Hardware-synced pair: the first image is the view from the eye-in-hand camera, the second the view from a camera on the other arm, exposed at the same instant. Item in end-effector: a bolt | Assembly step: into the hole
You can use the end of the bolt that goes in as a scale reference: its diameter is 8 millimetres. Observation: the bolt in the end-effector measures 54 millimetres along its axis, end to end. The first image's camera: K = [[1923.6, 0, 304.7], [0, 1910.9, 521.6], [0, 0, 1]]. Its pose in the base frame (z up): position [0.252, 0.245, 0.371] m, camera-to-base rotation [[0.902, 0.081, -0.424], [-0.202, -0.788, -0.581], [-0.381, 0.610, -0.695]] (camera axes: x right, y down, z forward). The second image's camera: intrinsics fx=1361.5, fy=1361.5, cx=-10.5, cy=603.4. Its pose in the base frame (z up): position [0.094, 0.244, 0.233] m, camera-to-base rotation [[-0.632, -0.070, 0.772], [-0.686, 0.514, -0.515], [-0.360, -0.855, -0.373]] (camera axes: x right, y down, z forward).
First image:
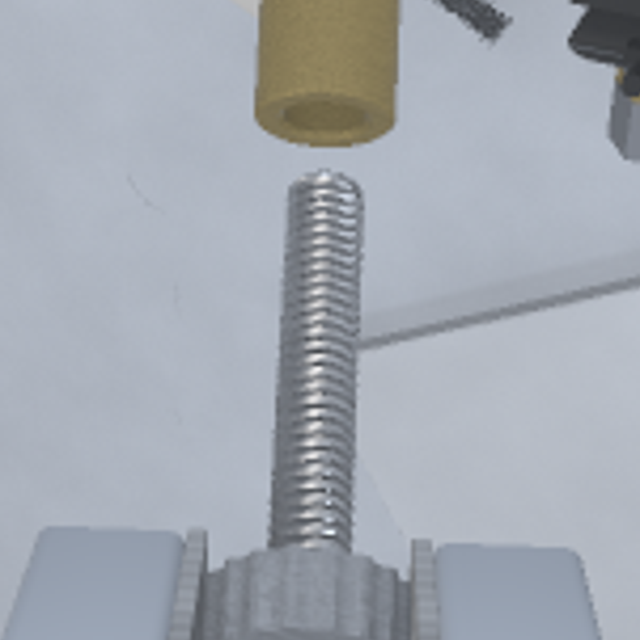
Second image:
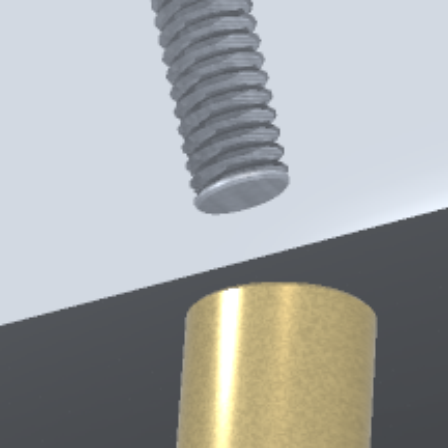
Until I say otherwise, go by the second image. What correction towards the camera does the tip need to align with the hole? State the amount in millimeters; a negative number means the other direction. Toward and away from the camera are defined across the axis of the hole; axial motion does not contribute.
-1.3

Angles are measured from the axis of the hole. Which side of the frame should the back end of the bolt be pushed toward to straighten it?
Right

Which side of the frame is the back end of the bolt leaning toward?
Left

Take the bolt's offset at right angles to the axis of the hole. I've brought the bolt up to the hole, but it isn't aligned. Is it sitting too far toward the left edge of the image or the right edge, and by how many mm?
The left edge, 3.6 mm

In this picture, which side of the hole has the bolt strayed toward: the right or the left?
It has strayed toward the left.

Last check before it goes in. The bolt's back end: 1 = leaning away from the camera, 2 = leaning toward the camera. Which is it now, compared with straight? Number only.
2

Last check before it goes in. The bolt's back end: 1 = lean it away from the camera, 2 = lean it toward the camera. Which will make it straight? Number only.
1
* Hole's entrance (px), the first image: (324, 121)
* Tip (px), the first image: (325, 193)
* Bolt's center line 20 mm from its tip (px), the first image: (318, 355)
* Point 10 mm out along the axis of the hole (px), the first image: (320, 211)
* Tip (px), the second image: (242, 196)
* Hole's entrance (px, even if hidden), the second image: (280, 316)
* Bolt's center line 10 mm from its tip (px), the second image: (217, 78)
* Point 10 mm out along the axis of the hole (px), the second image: (287, 199)
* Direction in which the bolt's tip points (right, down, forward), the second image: [0.20, 0.98, -0.06]
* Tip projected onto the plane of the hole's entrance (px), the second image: (235, 309)
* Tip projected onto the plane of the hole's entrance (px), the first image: (329, 106)

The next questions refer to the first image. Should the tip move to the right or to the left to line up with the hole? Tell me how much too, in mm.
0.4 mm left

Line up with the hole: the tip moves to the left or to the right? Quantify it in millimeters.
0.4 mm left
